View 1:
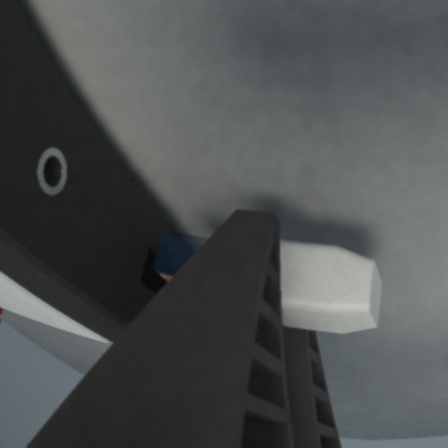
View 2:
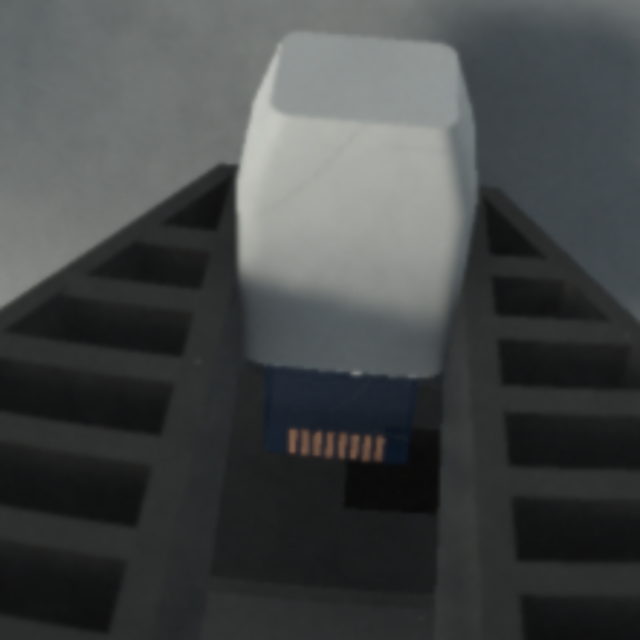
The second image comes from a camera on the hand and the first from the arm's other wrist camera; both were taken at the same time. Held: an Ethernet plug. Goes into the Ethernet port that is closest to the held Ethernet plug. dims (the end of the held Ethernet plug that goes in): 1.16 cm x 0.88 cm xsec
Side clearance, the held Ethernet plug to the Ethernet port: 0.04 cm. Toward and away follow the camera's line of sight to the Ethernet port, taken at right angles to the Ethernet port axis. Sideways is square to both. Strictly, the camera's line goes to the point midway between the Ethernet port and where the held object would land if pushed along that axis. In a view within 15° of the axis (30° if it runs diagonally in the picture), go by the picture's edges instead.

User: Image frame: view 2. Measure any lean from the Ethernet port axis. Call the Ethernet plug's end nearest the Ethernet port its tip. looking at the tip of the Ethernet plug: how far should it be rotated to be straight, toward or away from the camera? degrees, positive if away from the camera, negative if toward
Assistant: -3°

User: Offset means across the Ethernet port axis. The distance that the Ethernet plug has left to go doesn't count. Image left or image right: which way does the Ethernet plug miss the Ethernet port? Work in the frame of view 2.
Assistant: Image left
